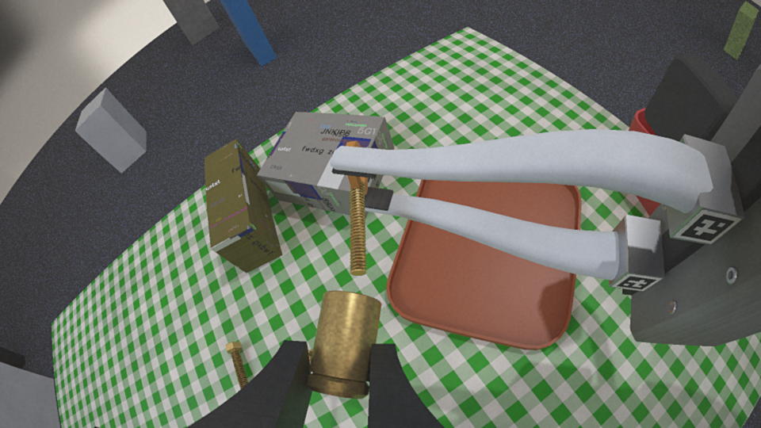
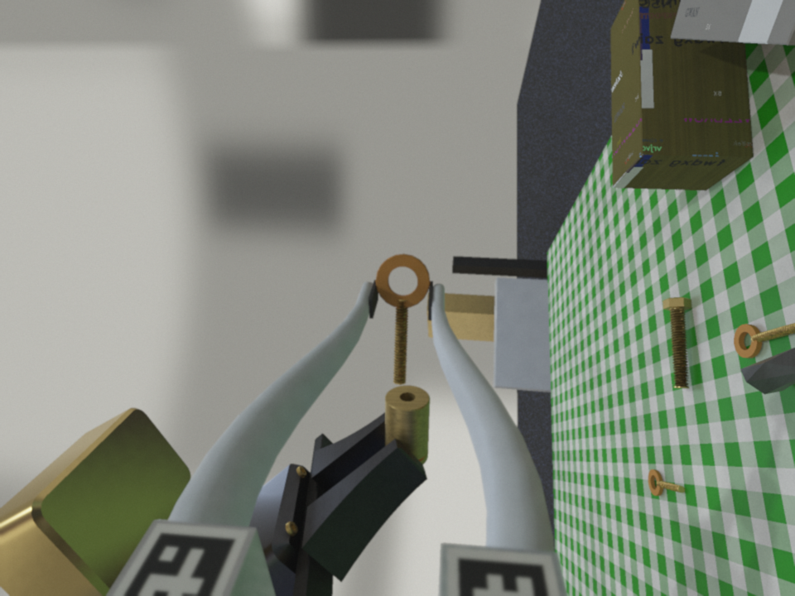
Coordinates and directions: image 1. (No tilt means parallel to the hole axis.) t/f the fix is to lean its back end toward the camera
true
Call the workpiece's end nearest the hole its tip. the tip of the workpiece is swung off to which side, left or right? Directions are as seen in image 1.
right
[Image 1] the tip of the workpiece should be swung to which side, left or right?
left
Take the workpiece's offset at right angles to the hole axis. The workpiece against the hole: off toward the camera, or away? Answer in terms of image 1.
toward the camera
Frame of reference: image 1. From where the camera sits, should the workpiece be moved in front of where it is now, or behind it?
behind
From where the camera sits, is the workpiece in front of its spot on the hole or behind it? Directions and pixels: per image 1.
in front
